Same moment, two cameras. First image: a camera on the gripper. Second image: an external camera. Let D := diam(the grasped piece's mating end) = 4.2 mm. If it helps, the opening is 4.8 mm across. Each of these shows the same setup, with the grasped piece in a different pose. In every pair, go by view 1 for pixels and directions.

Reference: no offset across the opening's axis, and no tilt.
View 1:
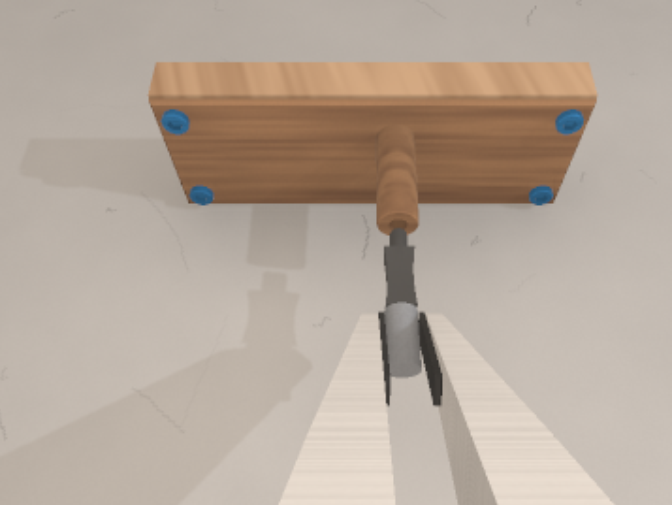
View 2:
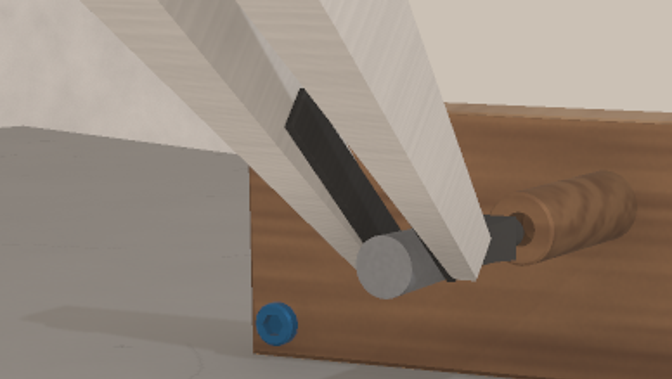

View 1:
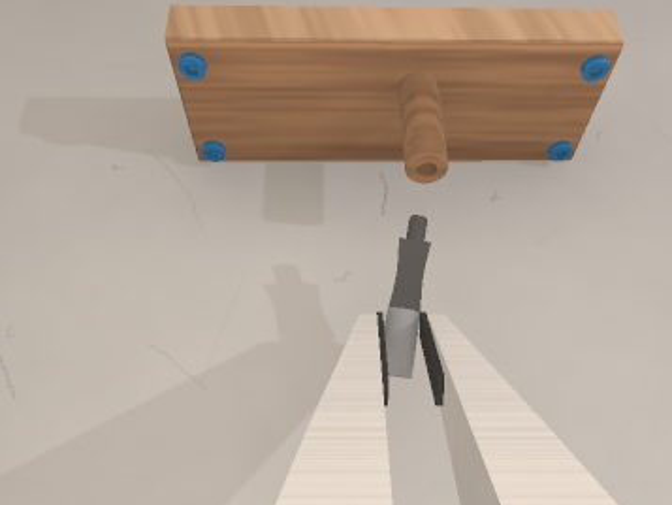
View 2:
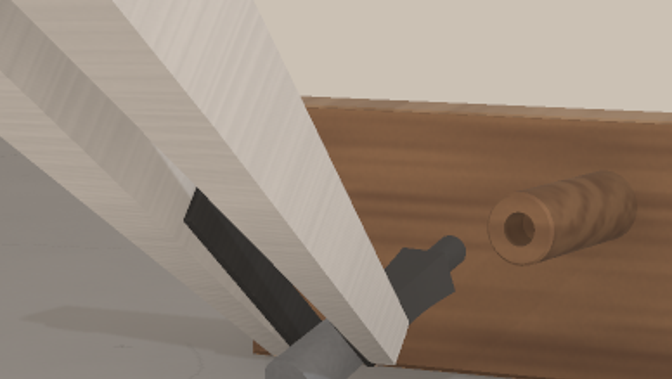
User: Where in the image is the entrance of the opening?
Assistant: x=426, y=169

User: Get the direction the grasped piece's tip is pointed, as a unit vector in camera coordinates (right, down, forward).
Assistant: [0.16, -0.98, 0.12]

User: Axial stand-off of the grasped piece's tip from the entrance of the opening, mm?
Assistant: 13.6 mm
